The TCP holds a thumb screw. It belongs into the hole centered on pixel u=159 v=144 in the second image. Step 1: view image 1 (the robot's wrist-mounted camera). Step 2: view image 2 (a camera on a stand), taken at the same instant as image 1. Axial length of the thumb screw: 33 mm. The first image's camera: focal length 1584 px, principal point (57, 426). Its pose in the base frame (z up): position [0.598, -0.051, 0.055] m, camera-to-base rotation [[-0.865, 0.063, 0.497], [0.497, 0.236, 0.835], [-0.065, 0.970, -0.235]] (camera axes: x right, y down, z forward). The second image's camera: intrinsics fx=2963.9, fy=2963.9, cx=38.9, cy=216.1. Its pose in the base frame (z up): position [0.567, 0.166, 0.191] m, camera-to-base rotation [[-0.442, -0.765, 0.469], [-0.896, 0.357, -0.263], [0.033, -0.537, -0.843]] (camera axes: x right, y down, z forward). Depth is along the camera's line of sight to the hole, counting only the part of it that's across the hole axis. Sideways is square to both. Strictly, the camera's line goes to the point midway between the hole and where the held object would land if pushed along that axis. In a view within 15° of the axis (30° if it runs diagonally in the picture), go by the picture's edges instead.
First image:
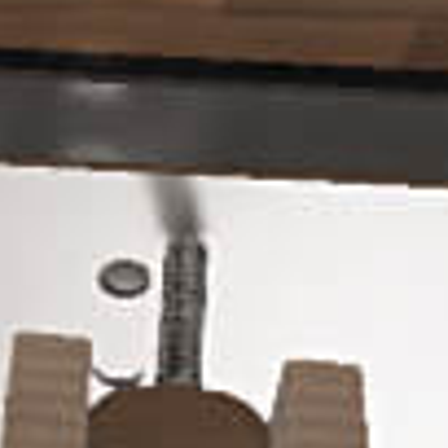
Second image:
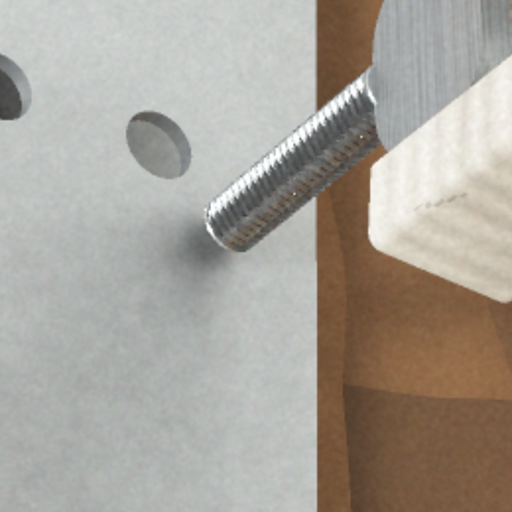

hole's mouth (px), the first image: (124, 279)
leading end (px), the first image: (186, 253)
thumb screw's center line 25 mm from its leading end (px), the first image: (176, 424)
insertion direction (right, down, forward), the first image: [0.06, -0.75, 0.66]
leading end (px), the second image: (228, 226)
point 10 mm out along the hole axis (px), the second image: (228, 83)
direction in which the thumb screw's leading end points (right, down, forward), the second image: [-0.52, 0.46, 0.72]
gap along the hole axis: 1 mm
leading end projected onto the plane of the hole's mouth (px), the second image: (218, 234)
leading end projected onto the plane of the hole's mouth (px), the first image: (186, 243)
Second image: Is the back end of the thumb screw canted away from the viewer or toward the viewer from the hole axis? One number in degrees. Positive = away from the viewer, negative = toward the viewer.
2
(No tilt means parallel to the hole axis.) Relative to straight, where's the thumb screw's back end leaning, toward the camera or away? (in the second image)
It's leaning away from the camera.
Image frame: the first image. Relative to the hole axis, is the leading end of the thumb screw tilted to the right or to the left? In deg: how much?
right, 2°
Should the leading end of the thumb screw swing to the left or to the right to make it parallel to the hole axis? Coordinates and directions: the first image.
left
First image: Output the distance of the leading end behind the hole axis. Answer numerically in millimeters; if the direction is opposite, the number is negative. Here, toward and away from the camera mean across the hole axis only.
-5
